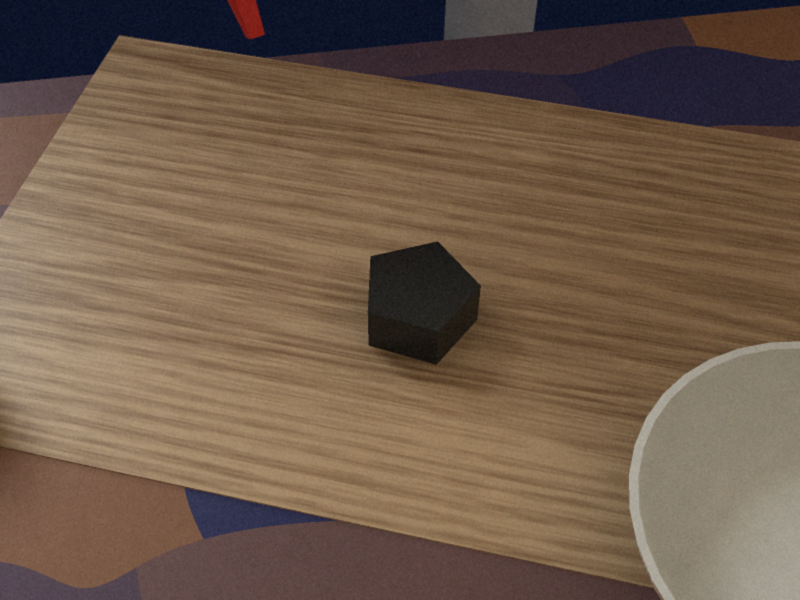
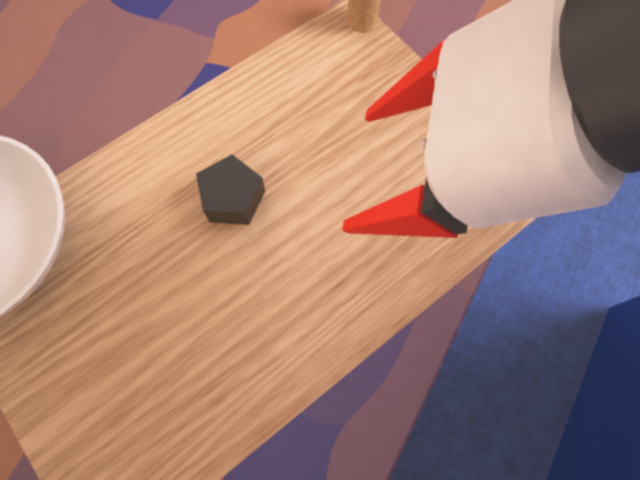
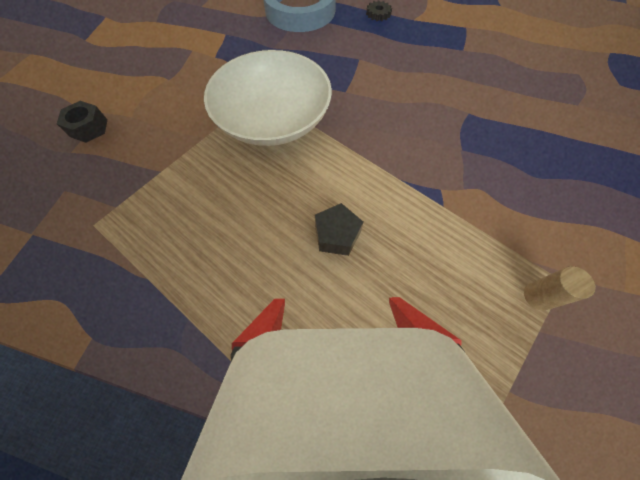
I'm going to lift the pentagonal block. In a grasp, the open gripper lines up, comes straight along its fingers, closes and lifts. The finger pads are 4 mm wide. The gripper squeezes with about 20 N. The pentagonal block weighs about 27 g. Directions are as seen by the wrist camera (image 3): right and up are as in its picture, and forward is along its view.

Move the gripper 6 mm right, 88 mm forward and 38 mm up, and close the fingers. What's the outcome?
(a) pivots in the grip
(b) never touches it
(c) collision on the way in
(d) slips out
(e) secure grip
b
